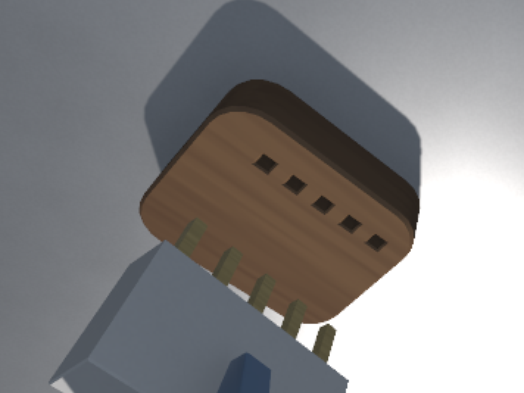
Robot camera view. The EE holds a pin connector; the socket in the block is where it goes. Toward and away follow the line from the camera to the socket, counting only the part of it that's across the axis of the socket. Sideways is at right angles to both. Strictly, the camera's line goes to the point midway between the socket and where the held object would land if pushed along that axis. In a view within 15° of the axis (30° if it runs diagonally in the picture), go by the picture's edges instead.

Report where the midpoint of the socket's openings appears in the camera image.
(322, 204)
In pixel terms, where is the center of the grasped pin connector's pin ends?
(267, 279)
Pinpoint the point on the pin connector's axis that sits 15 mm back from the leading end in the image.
(240, 342)
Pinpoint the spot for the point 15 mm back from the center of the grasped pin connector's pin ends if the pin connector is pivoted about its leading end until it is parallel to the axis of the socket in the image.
(240, 340)
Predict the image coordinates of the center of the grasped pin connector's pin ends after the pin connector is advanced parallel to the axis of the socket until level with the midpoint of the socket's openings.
(312, 177)
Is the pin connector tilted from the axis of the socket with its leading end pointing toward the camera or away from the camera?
toward
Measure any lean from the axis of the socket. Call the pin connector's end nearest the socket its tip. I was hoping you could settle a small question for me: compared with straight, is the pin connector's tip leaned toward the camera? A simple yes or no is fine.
Yes
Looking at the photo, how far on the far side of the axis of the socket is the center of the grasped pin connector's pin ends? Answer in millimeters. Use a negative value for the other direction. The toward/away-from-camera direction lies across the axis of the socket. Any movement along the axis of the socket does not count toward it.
-6.3
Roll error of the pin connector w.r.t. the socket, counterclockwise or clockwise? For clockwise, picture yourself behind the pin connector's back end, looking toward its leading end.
clockwise
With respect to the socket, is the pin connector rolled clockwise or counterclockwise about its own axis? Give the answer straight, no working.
clockwise
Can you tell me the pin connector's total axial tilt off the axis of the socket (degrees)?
2.1°
